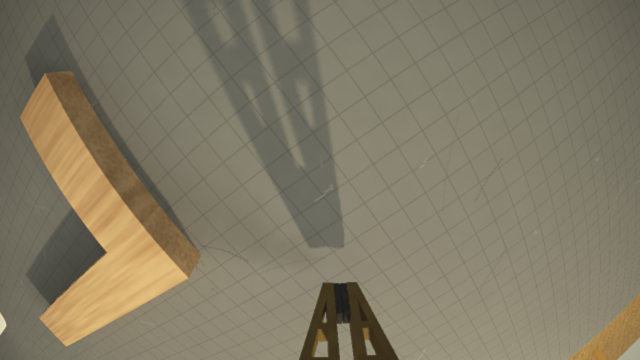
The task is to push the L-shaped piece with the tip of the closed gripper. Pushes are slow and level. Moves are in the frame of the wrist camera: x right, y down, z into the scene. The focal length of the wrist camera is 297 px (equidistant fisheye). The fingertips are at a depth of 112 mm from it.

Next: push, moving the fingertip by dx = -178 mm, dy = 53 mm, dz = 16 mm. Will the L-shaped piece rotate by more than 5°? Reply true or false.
true
